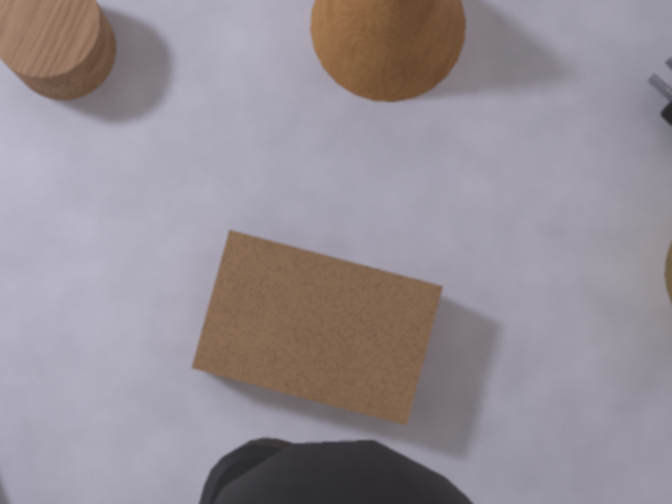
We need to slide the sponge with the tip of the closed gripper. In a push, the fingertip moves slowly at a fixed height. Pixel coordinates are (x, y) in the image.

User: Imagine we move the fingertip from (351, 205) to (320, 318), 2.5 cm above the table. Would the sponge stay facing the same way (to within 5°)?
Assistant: Yes.
